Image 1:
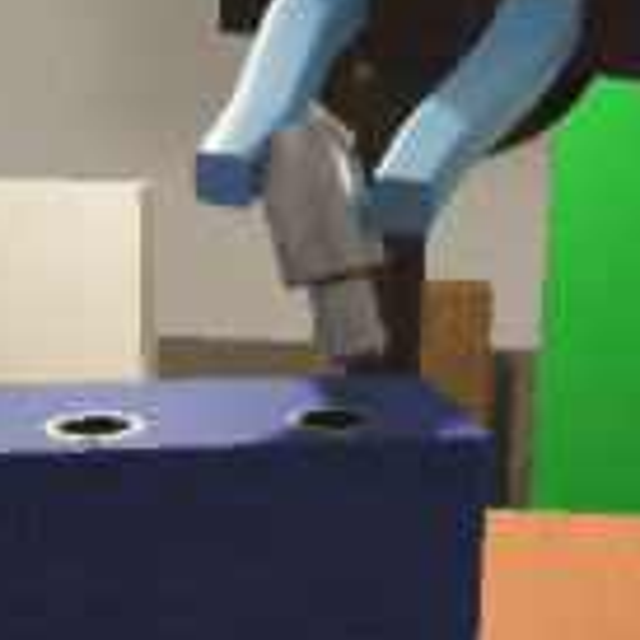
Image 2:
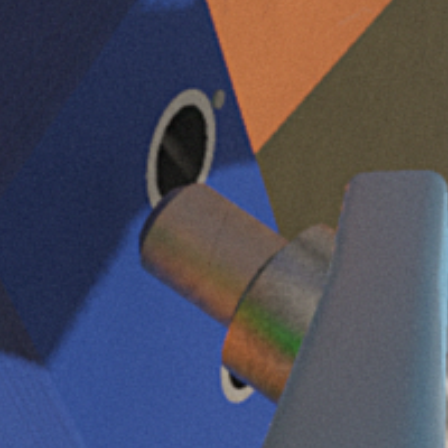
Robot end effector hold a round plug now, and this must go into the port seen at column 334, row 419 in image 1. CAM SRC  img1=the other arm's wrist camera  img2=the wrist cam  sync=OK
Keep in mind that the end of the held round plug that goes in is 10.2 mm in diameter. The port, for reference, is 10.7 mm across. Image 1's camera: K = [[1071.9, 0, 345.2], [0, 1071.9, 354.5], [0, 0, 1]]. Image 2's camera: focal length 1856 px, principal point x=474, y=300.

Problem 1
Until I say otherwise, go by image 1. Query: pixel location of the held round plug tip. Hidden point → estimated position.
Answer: x=359, y=361
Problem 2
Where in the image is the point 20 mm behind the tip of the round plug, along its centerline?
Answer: x=325, y=238
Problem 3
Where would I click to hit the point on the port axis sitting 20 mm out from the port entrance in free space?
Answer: x=337, y=283
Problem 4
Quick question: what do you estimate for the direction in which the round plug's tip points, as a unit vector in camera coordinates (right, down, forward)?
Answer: [0.26, 0.96, 0.01]
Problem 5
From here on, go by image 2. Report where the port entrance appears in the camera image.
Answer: x=181, y=154
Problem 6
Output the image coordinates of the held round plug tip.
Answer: x=162, y=218
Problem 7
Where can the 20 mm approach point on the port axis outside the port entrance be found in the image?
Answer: x=356, y=197
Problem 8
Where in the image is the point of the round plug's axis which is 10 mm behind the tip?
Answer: x=244, y=275
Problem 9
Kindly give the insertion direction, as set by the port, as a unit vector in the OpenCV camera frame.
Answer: [-0.92, -0.24, 0.30]
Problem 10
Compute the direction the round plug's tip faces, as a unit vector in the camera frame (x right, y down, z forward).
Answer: [-0.81, -0.55, 0.21]
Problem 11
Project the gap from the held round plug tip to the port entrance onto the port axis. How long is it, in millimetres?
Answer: 6.0 mm
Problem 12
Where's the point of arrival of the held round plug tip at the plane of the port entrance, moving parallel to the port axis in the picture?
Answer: x=109, y=205
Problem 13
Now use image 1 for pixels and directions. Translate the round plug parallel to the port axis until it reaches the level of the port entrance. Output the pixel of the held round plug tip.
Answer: x=358, y=398
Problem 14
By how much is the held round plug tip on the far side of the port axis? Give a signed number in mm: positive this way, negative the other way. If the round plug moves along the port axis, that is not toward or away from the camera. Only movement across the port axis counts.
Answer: +13.3
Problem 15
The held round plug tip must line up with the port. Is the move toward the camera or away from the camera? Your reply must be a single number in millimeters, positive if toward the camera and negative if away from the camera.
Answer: +13.3
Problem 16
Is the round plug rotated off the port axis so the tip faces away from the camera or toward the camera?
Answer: Toward
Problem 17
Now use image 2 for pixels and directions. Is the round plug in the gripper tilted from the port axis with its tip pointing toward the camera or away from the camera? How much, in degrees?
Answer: Toward, 4 deg
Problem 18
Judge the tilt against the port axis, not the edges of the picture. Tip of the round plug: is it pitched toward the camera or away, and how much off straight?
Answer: Toward, 4°
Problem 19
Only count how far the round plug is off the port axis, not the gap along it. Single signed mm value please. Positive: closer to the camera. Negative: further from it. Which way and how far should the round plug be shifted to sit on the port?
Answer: -12.1
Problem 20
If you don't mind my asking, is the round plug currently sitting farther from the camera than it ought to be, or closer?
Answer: closer
